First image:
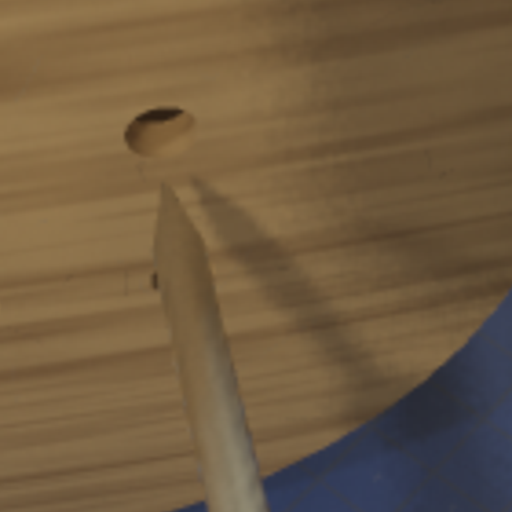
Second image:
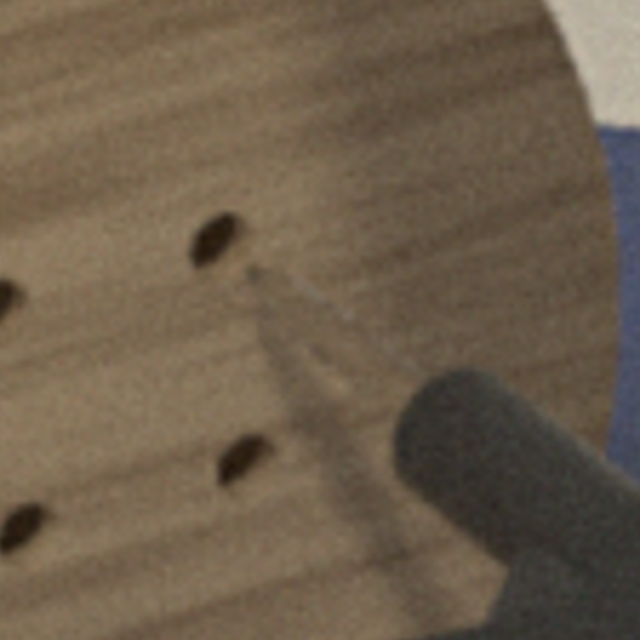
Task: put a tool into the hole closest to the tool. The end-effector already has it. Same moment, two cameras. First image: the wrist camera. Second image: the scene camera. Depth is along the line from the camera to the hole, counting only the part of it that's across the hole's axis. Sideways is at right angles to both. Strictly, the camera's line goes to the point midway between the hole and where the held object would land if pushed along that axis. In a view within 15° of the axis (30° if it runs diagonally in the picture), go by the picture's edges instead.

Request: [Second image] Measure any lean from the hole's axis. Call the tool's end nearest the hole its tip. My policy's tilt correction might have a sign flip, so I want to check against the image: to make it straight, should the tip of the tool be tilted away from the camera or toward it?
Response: The tip should be tilted away from the camera.
